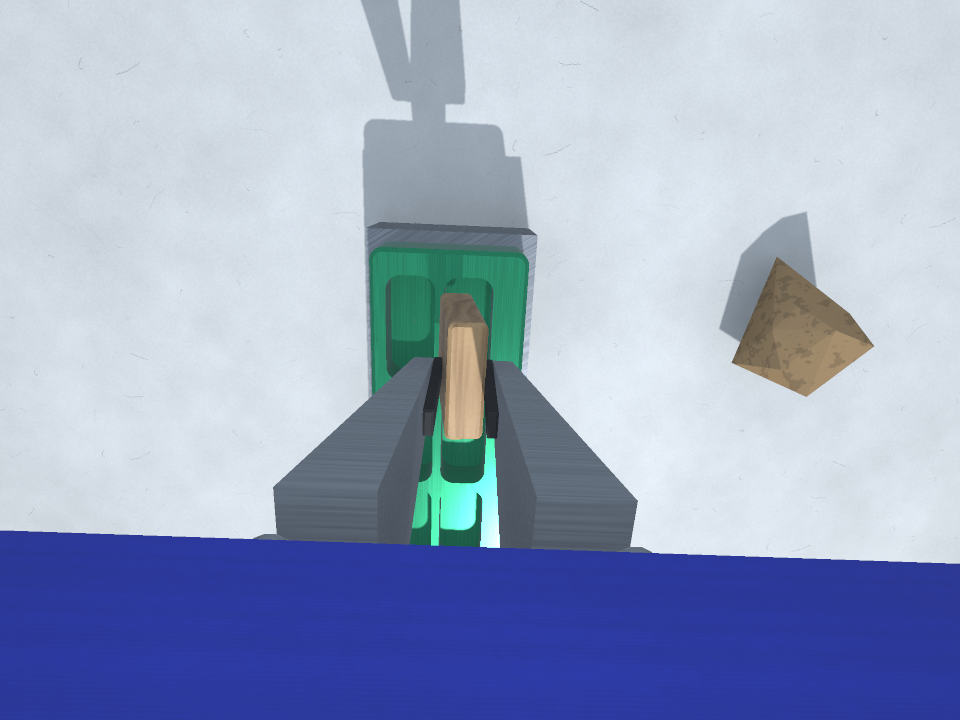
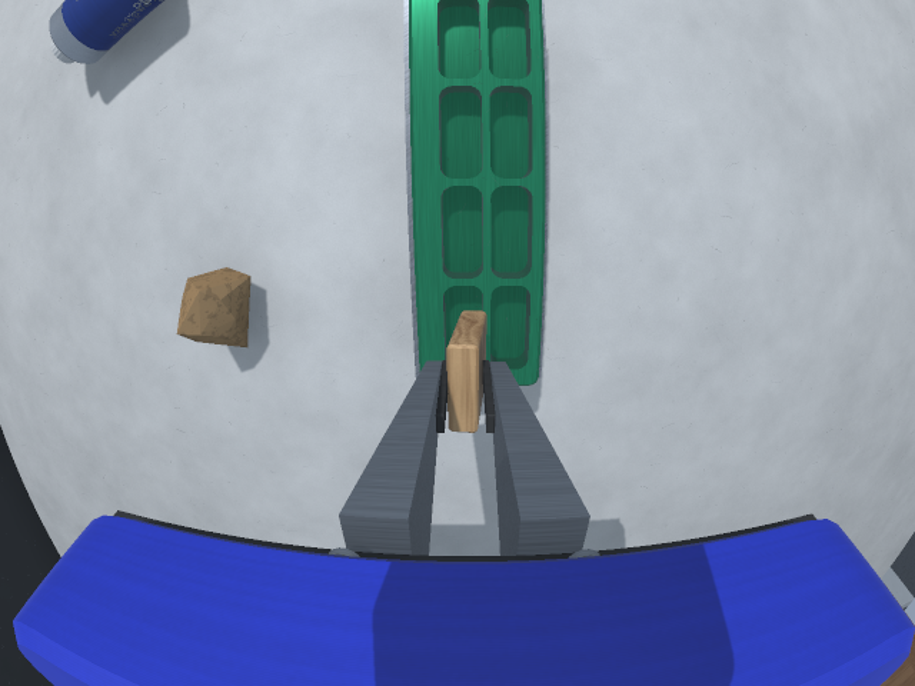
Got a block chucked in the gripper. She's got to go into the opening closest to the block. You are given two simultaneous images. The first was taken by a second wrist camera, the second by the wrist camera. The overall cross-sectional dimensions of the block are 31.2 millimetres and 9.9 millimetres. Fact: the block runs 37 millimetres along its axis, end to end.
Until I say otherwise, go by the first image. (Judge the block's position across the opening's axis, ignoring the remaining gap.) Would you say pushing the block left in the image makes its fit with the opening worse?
Yes
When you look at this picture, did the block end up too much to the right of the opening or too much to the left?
left
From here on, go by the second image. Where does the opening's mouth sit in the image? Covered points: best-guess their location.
[463, 329]
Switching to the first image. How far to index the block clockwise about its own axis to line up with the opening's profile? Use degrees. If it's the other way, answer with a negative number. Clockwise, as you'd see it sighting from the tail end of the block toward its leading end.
-1
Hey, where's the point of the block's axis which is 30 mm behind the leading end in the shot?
[463, 374]
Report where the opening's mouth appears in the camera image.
[467, 332]
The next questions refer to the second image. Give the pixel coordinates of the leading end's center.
[473, 348]
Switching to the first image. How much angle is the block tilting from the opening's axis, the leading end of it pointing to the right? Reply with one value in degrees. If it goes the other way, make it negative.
-6
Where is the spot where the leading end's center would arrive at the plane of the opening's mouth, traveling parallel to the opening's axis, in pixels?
[456, 326]
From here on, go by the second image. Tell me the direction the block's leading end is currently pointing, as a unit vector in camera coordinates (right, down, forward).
[0.13, -0.36, 0.93]
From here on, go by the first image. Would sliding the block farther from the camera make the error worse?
No
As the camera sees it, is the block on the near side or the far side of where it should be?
the near side
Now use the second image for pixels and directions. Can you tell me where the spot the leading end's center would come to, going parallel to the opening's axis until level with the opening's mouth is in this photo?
[473, 333]
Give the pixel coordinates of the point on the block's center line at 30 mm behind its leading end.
[465, 381]
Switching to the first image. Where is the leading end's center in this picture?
[454, 341]
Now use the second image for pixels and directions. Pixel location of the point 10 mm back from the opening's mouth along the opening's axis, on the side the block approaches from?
[463, 337]
